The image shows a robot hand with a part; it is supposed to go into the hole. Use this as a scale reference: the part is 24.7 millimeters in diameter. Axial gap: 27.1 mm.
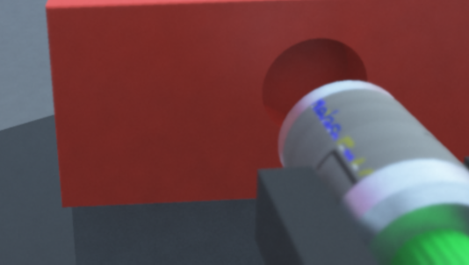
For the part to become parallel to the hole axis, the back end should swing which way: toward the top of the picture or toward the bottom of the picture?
up
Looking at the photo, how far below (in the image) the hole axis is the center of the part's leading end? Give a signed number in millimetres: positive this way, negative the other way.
-2
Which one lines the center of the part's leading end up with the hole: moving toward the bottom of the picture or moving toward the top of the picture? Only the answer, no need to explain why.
down
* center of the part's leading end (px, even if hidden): (337, 133)
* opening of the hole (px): (314, 88)
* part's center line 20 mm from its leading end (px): (381, 194)
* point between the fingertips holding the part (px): (383, 195)
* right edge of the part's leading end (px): (389, 132)
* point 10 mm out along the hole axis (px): (329, 106)
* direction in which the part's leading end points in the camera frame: [-0.04, -0.36, 0.93]
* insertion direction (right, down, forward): [-0.04, -0.34, 0.94]
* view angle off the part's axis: 36 degrees
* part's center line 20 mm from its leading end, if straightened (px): (382, 191)
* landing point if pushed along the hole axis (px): (296, 80)
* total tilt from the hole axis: 2 degrees
